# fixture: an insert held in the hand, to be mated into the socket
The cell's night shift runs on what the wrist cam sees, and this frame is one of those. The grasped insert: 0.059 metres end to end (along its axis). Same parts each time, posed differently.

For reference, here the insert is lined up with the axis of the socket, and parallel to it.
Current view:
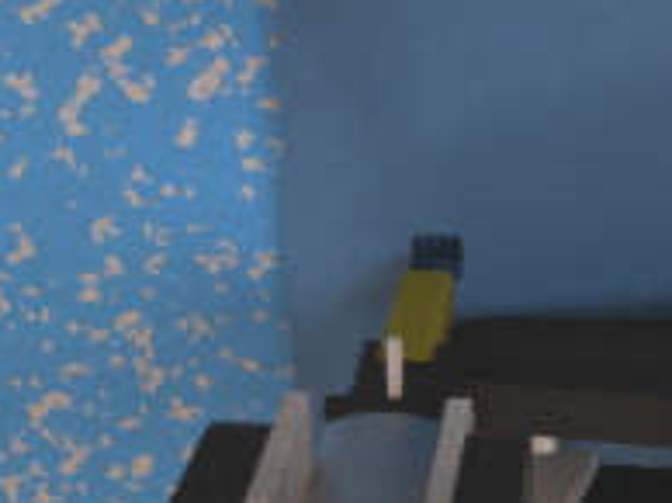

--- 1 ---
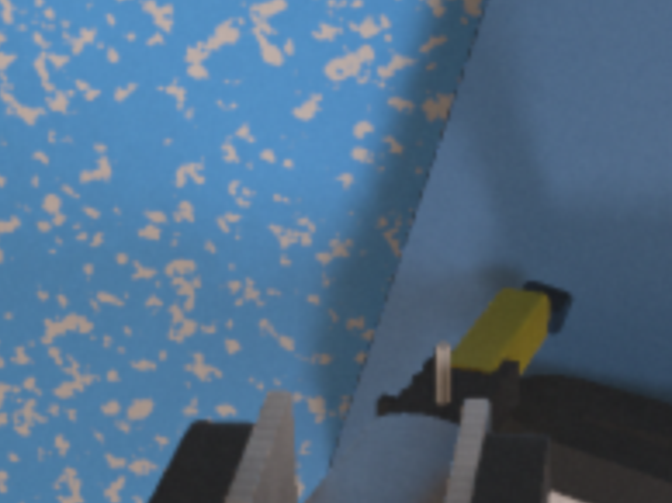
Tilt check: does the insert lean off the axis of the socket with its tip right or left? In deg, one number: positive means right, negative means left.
14
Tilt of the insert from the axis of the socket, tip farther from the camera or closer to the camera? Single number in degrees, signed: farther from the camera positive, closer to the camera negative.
1
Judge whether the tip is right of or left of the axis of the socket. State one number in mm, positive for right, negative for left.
-1.7
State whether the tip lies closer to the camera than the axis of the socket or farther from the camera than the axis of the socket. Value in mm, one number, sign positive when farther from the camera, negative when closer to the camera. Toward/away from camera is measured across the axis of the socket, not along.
-3.2
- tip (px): (524, 312)
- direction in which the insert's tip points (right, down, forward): [0.26, -0.36, 0.90]

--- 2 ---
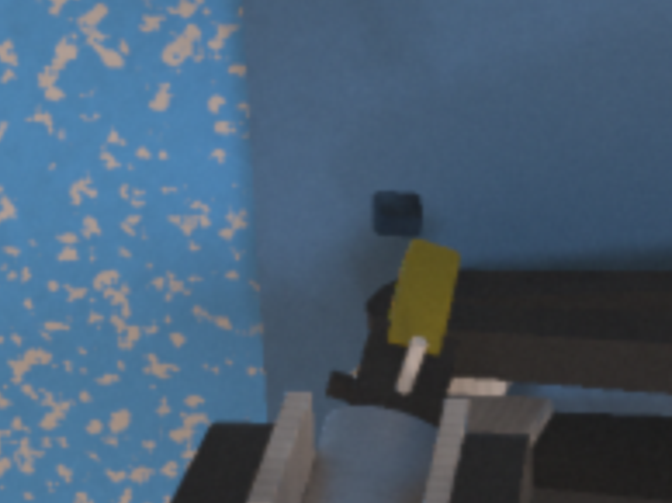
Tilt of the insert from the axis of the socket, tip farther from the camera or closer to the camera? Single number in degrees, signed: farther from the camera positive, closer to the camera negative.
-6
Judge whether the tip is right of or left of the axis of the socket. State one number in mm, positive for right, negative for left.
4.7
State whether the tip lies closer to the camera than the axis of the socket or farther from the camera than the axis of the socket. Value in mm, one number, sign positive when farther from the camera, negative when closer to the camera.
-4.5
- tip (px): (430, 264)
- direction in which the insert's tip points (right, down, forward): [0.03, -0.52, 0.85]
